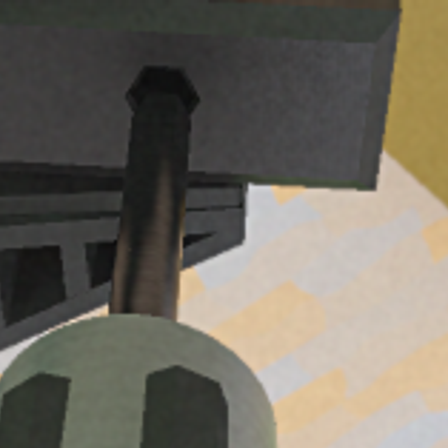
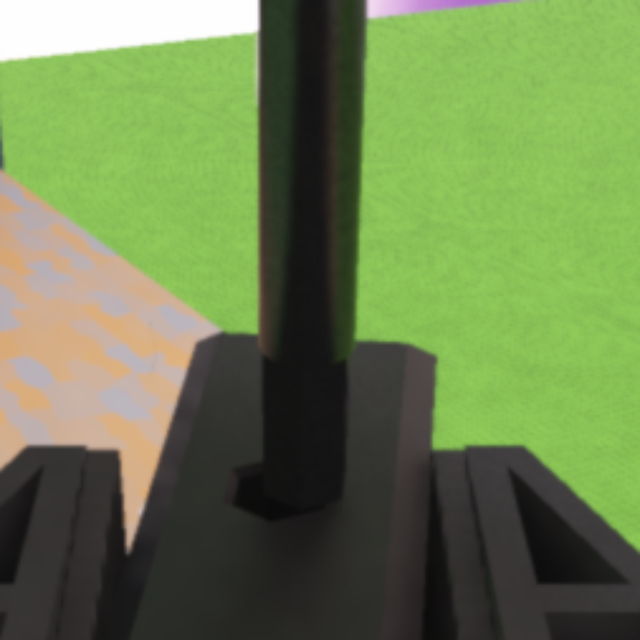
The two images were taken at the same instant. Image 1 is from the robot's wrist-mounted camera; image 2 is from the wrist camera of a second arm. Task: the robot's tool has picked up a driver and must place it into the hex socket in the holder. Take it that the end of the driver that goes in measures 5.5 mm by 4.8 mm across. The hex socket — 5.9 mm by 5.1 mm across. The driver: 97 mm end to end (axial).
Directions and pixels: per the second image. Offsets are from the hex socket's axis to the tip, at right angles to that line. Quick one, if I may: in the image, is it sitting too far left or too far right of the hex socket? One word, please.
right
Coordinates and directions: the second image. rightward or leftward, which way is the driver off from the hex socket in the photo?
rightward
